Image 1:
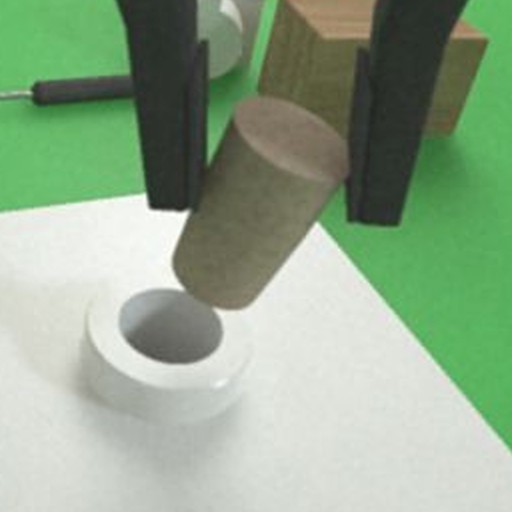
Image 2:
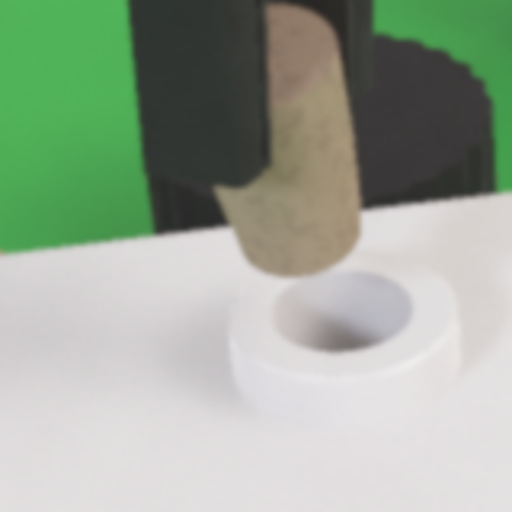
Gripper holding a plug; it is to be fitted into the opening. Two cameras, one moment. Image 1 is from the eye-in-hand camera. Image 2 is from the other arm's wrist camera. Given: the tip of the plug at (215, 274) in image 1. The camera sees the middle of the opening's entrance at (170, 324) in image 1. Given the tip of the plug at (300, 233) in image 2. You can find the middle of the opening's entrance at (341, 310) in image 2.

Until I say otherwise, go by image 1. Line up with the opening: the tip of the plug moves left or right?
left
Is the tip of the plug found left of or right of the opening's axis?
right
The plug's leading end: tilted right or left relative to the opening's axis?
left
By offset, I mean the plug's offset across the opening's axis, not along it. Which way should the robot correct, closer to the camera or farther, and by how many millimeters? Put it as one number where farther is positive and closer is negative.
+1.6 mm
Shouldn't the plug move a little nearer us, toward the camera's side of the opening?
No
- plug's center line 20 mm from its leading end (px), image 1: (278, 164)
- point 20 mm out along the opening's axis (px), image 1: (194, 215)
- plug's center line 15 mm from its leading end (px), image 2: (273, 128)
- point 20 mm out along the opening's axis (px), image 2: (327, 152)
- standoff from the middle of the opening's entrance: 12.3 mm
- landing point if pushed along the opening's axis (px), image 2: (309, 329)
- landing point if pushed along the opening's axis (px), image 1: (199, 339)
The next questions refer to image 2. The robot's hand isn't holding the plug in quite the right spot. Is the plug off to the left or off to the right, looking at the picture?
It's off to the left.
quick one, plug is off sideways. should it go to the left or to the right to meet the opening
to the right
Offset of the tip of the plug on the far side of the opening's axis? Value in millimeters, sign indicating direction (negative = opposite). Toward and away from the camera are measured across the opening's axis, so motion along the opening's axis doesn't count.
-3.0
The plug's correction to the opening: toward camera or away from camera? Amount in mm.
Away from camera, 3.0 mm.
